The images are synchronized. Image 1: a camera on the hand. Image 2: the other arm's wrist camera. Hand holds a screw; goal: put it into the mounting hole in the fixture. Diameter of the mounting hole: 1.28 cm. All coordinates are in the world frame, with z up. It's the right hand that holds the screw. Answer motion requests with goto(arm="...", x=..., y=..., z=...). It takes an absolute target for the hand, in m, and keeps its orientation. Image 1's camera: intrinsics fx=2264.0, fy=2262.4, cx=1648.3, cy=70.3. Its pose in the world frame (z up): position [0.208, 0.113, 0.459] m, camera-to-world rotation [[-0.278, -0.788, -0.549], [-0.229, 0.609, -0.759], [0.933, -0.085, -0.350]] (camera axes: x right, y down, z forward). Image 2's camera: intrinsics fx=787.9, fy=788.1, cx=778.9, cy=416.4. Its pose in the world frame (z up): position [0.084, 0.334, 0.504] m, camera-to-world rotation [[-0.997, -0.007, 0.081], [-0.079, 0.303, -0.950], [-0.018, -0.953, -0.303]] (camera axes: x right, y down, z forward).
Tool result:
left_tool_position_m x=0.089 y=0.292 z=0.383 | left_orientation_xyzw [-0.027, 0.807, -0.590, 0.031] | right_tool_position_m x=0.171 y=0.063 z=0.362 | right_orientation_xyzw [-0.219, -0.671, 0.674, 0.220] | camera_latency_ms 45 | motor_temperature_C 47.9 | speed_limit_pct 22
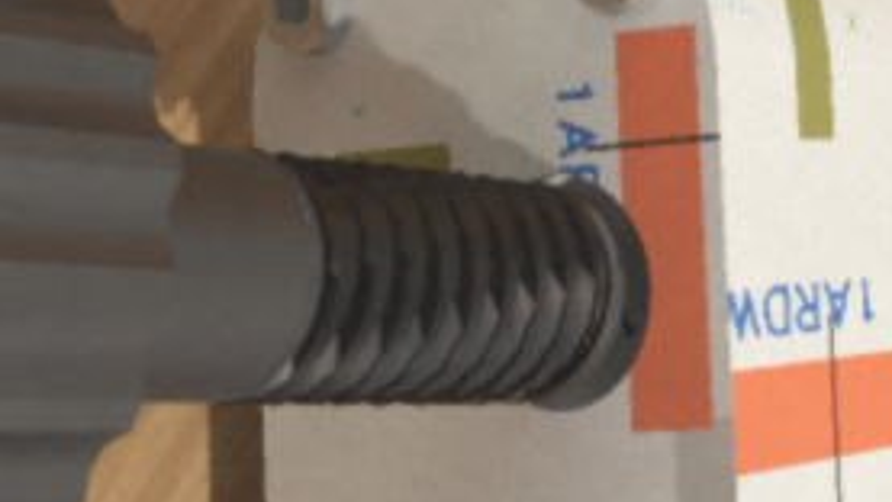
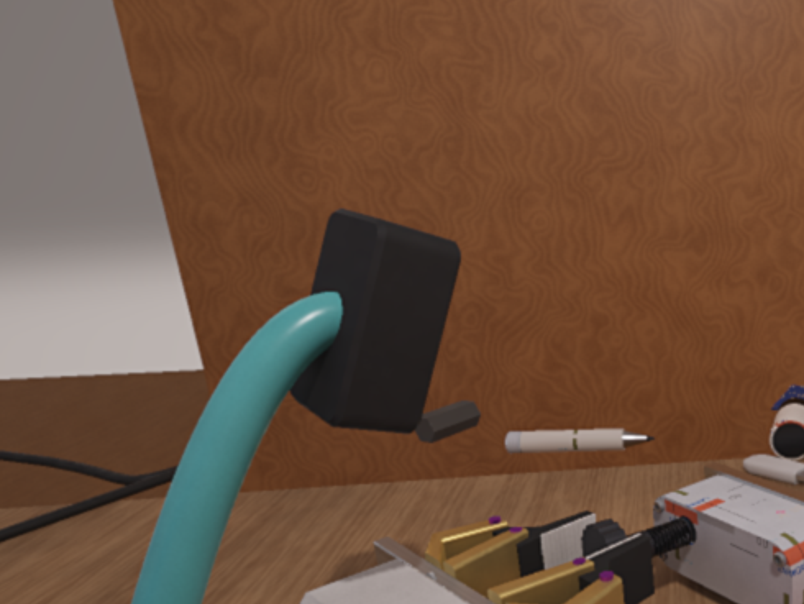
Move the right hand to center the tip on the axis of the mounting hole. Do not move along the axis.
goto(arm="right", x=0.171, y=0.063, z=0.362)
